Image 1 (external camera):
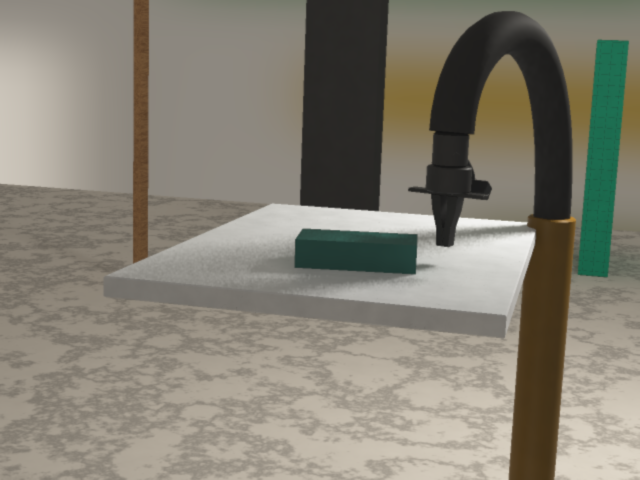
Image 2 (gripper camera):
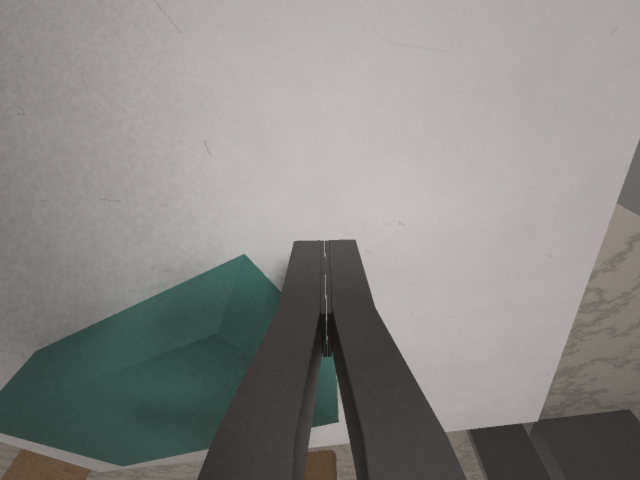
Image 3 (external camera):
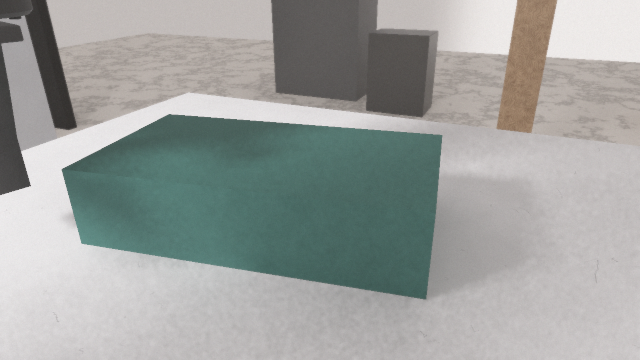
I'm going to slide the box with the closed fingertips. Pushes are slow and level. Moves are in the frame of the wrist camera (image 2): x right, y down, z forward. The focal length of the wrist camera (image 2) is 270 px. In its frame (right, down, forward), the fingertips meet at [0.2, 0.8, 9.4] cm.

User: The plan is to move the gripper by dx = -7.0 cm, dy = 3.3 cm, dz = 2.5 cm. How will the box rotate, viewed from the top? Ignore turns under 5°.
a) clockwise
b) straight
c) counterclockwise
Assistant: c

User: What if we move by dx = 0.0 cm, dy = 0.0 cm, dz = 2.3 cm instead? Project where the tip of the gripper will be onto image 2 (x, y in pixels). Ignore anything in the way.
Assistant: [324, 258]

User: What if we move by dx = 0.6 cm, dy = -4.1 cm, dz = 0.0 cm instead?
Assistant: [342, 145]

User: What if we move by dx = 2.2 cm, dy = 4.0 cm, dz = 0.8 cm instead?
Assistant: [382, 367]
